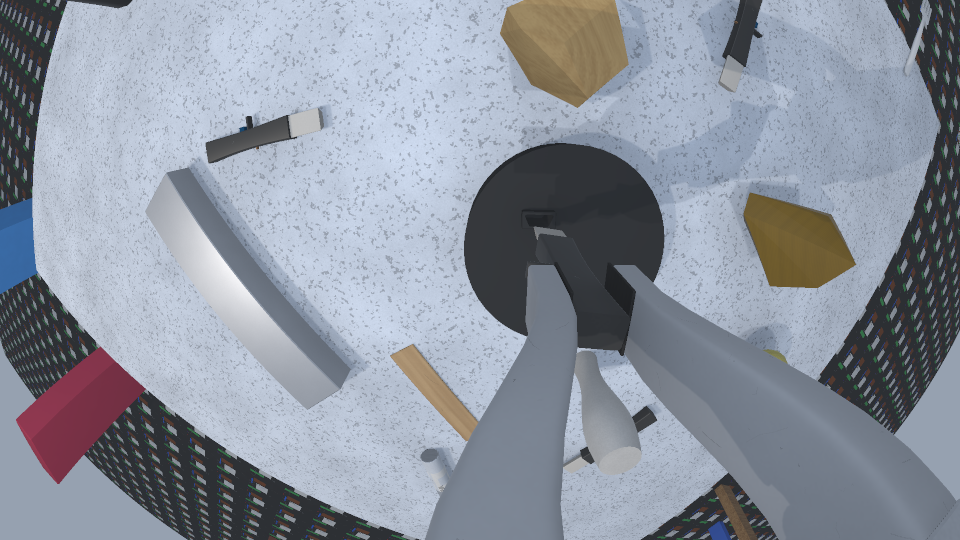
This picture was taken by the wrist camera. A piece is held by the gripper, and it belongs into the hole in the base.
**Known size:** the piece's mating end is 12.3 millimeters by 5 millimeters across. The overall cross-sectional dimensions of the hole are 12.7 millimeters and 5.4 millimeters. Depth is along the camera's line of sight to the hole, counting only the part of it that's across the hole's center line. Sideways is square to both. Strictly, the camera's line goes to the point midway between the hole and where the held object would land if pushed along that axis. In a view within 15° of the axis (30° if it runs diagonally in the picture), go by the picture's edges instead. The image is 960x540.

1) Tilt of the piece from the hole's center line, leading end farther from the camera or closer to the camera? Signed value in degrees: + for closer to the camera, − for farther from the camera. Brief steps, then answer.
If it were straight, the piece would be seen about 18° from end-on
It's seen about 17° from end-on
Its rear end leans 18 - 17 = 1° closer to the camera, so its leading end points farther from the camera
So: -1
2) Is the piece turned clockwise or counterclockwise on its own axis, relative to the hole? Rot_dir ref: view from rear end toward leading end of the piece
Clockwise
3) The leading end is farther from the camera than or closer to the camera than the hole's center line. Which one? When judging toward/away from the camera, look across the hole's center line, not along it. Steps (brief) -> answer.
Leading end at [547, 234], hole at [539, 220]
Gap along the axis ≈ 11.5 mm
Pushed straight in, it lands at [543, 227]
Its miss has a component of 7.5 px farther from the camera
Scale that way ≈ 2.18 px/mm
Offset = 7.5 / 2.18 = 3.4 mm
So: Farther
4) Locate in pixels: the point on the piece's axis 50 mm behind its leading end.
[572, 280]
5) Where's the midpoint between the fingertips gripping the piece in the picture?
[579, 291]
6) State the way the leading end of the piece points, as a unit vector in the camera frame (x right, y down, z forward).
[0.02, -0.35, 0.94]
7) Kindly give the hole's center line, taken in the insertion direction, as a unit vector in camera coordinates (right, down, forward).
[0.01, -0.35, 0.94]
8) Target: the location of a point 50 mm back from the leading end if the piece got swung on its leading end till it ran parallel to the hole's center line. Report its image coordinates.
[574, 280]
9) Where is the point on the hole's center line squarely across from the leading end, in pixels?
[543, 227]
